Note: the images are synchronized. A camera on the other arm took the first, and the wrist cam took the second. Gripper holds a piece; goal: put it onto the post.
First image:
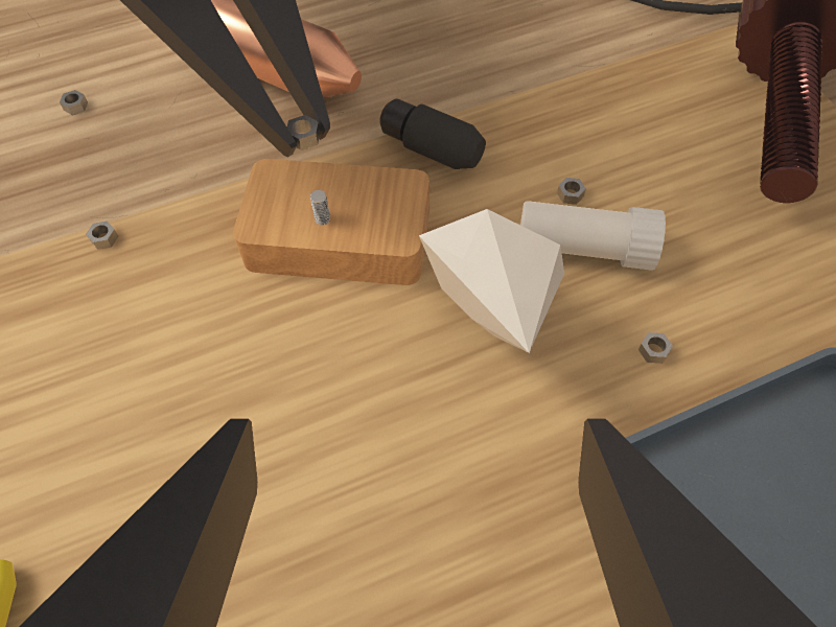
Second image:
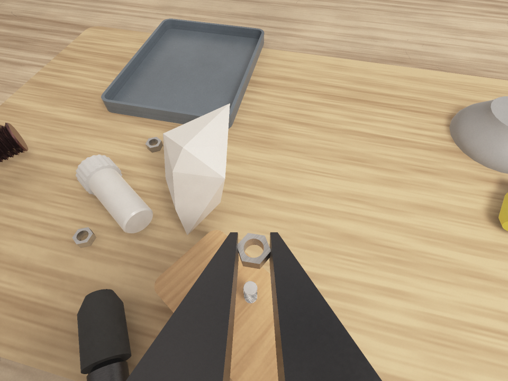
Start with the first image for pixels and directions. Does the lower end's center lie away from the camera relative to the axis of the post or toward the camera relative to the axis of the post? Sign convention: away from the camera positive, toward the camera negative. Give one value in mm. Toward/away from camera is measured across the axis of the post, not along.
-2.2
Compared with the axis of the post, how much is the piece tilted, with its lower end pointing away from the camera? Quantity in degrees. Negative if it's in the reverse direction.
-2
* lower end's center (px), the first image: [304, 138]
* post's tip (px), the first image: [318, 195]
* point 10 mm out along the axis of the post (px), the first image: [314, 177]
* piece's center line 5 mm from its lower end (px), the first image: [302, 127]
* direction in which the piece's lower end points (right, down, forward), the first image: [0.01, 0.55, 0.83]
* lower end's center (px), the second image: [254, 253]
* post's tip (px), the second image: [250, 287]
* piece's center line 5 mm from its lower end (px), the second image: [253, 248]
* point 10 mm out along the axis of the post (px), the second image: [250, 279]
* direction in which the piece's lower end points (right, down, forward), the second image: [0.03, 0.55, 0.84]
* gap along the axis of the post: 30.9 mm
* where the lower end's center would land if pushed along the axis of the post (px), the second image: [254, 283]
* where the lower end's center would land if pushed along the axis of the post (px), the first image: [316, 200]
